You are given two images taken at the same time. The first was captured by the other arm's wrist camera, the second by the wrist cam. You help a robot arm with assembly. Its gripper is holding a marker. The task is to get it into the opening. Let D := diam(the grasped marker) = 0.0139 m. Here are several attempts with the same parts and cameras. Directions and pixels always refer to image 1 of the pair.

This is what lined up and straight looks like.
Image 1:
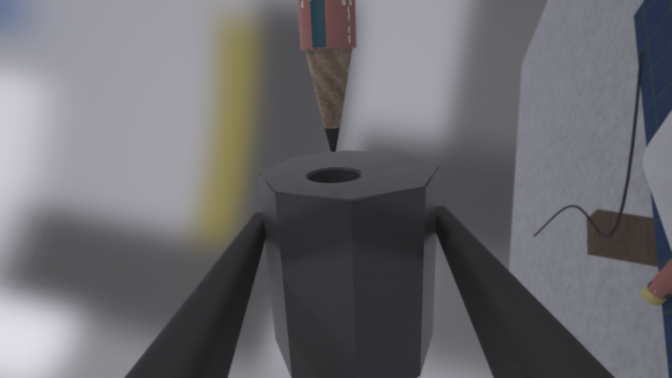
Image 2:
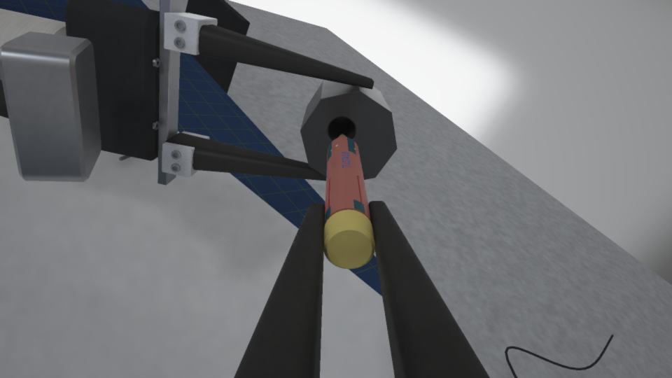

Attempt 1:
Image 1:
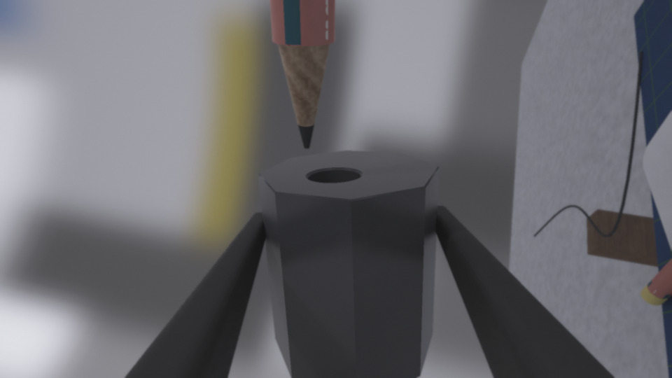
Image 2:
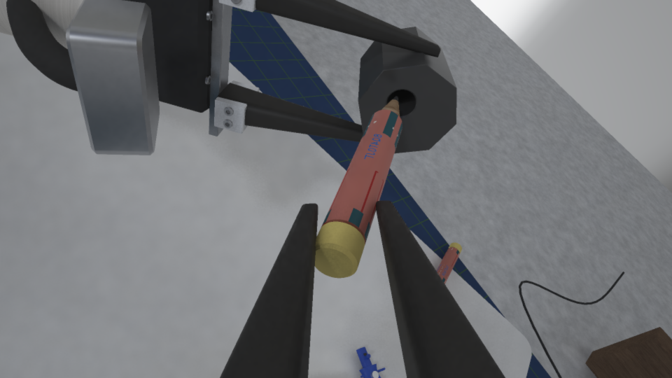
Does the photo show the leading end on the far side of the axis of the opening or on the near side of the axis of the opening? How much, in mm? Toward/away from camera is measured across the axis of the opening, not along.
5 mm to the near side

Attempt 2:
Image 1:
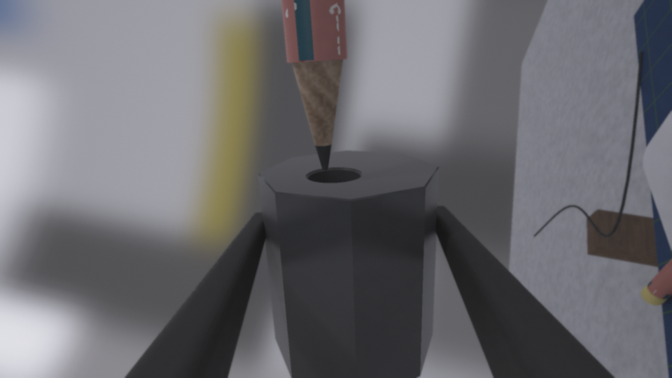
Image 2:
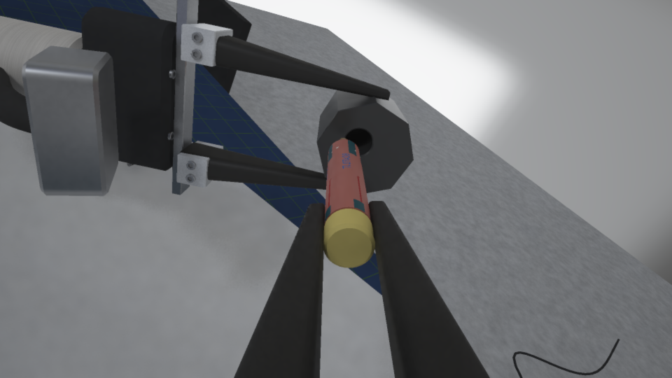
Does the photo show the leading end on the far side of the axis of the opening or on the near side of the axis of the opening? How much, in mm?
9 mm to the near side
